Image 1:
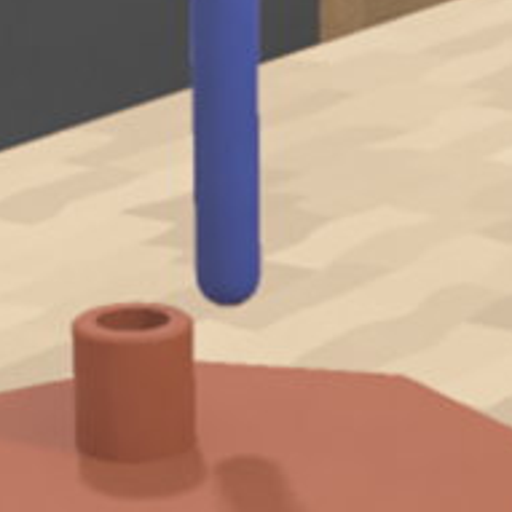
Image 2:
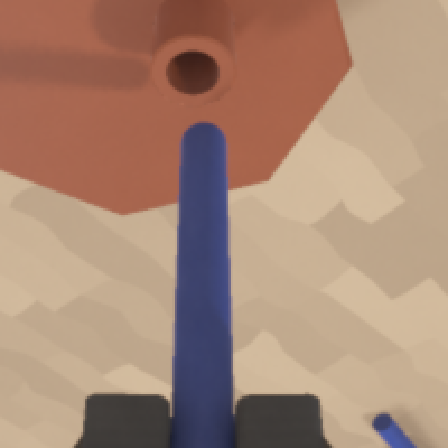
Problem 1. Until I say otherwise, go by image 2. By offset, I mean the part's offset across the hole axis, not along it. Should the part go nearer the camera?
Yes
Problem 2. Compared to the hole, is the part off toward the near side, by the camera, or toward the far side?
Toward the far side, 10.2 mm.
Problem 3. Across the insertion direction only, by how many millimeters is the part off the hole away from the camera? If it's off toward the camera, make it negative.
+10.2 mm
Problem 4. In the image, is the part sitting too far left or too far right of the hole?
Right
